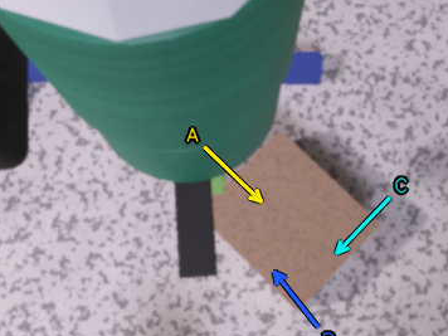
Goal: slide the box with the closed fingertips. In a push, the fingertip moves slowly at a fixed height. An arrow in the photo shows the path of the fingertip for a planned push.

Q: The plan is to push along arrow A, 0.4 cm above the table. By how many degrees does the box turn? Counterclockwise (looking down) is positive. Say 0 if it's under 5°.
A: 0
